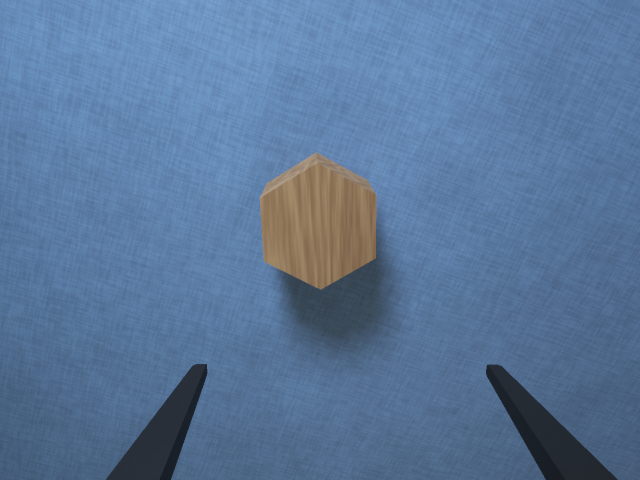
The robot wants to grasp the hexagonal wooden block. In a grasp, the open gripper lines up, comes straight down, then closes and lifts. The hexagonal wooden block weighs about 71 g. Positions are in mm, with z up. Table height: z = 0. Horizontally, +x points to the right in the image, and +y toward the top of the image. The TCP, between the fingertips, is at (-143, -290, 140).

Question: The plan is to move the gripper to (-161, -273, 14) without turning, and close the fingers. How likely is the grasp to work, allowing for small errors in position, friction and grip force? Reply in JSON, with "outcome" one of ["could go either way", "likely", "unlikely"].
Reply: {"outcome": "likely"}
